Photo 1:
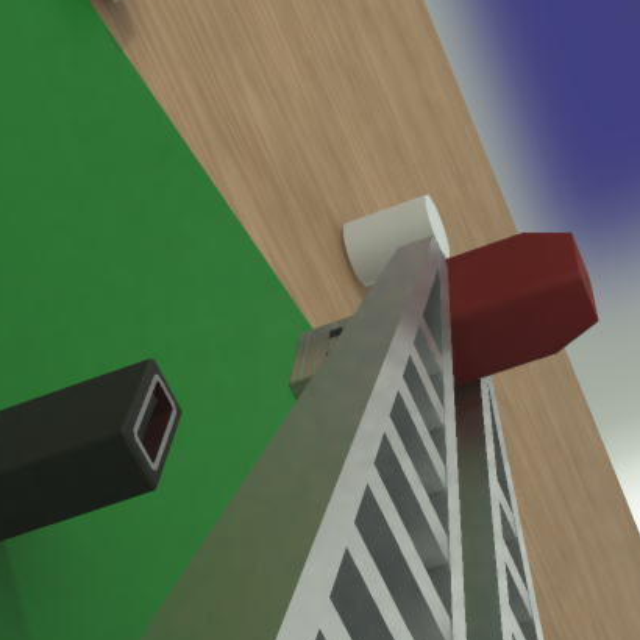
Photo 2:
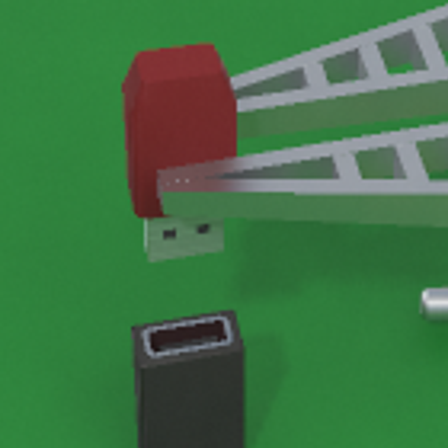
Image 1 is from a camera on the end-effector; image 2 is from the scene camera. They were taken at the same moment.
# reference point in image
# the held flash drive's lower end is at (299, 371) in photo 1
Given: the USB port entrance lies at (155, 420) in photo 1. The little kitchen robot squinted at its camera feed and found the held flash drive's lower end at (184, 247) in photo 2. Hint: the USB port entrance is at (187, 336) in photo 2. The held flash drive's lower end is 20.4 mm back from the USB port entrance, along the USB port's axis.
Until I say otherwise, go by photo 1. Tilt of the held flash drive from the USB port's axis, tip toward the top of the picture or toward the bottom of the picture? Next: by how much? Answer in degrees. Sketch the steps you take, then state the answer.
Tip at (299, 371)
30 mm back along its center line: (521, 297)
If it were straight, that would be at (521, 296)
The difference has a component of 0.4 px toward the bottom of the picture
At about 8.15 px/mm, that's 0.4 / 8.15 = 0.0 mm
Its tail end leans asin(0.0 / 30) = 0° that way
Final answer: 0°
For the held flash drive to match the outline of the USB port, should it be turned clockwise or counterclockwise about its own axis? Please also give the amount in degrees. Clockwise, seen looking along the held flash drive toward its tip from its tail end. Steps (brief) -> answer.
Across its tip, its midline runs from (292, 357) to (306, 385)
Matched to the USB port, that would run from (292, 357) to (306, 385)
So it's rolled about 0°
Final answer: 0°
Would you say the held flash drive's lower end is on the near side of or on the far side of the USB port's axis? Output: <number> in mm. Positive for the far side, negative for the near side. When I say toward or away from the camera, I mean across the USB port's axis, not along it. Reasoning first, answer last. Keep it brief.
Photo 1: tip at (299, 371), USB port at (155, 420)
Photo 2: tip at (184, 247), USB port at (187, 336)
Let g be the gap along the axis, d the offset away from photo 1's camera, and s the offset downward in photo 1
s ≈ 0.0 mm
In photo 1 it looks 18.7 mm out along the axis: 0.92 g + 0.4 d = 18.7
In photo 2 it looks 0.0 mm across the axis (right is positive): -0.94 d + 0.35 s = 0.0
Solving: g = 20.3 mm, d = 0.0 mm
Final answer: 0.0
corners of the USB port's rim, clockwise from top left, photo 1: (157, 379), (173, 408), (153, 465), (136, 434)
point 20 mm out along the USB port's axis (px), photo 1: (296, 372)
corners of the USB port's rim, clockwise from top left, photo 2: (147, 332), (222, 319), (227, 340), (152, 353)
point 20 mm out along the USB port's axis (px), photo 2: (184, 249)
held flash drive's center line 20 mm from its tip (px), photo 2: (181, 154)
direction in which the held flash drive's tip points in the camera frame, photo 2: [-0.11, 0.79, 0.60]
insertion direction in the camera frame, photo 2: [-0.11, 0.79, 0.60]
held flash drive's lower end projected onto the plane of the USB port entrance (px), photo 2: (187, 336)
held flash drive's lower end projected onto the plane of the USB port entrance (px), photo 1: (155, 420)
